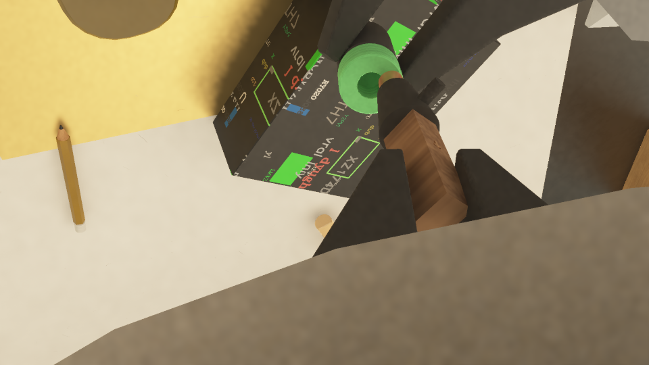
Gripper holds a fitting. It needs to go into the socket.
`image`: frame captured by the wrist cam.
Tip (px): (390, 81)
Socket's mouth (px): (371, 85)
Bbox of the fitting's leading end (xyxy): [378, 70, 402, 92]
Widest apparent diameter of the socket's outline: 28 px
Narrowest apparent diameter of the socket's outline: 25 px
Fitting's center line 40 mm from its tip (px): (433, 197)
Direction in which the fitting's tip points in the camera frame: [-0.08, -0.62, 0.78]
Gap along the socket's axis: 0.4 mm
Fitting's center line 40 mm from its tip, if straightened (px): (419, 184)
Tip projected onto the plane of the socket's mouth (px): (390, 80)
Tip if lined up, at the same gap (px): (371, 86)

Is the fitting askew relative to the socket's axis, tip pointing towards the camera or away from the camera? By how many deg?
Towards, 5 degrees

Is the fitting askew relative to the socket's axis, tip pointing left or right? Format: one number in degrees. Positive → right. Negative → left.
-3

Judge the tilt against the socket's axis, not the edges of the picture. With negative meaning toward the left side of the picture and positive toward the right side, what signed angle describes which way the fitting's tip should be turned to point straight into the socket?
+3°
